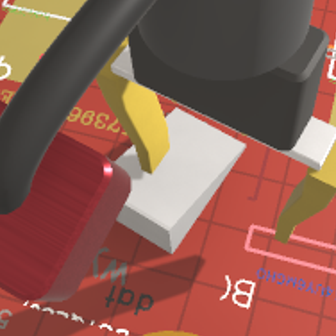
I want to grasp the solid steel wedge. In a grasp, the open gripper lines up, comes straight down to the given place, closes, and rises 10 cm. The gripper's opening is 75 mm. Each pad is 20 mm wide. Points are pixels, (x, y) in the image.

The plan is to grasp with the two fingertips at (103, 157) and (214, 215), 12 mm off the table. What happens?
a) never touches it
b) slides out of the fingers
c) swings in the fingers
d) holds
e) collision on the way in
d
